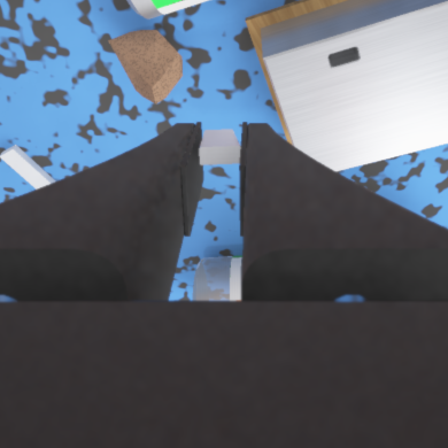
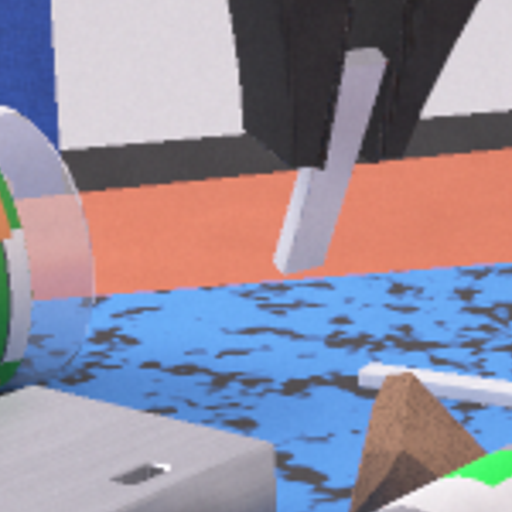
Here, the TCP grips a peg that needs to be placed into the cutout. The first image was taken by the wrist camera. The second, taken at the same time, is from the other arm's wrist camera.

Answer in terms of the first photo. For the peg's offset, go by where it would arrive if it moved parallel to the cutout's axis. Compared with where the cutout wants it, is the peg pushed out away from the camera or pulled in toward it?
Pushed out
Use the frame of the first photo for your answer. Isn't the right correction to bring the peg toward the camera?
Yes
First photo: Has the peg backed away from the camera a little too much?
Yes
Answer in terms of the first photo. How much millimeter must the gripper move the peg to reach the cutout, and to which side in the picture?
42.4 mm to the right
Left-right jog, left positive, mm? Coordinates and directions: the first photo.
-42.4 mm
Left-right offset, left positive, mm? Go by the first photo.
42.4 mm
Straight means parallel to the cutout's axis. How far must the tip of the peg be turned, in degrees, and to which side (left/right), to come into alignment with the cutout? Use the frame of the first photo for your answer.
8 degrees, right
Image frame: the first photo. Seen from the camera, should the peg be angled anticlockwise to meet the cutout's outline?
Yes
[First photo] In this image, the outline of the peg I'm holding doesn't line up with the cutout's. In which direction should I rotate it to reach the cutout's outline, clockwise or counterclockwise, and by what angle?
Counterclockwise, 18°.
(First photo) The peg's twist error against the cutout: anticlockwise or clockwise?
The twist error is clockwise.
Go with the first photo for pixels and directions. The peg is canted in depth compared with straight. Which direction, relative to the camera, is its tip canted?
Away from the camera
